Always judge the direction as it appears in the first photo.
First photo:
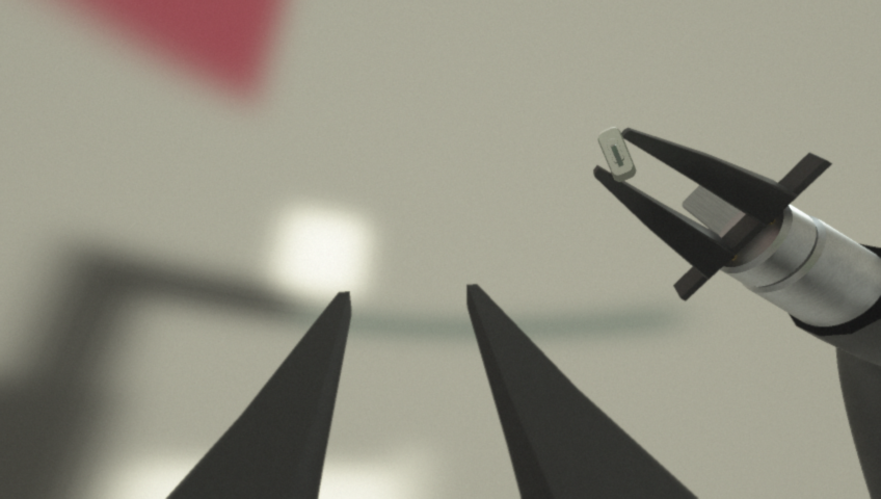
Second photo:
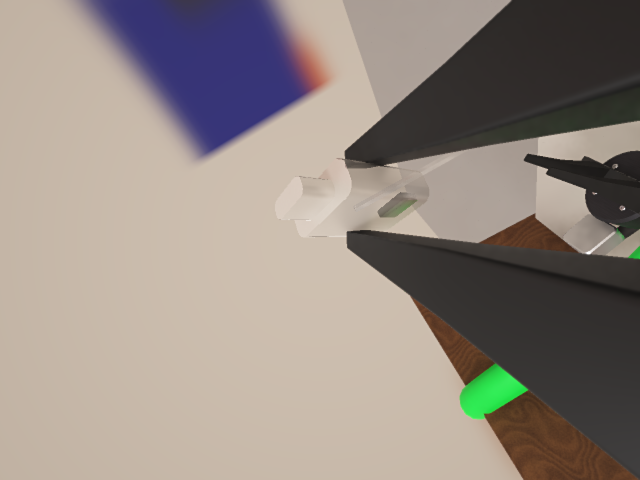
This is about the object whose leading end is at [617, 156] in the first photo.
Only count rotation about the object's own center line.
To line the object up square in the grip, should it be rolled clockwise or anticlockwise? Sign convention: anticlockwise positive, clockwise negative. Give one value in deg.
31.6
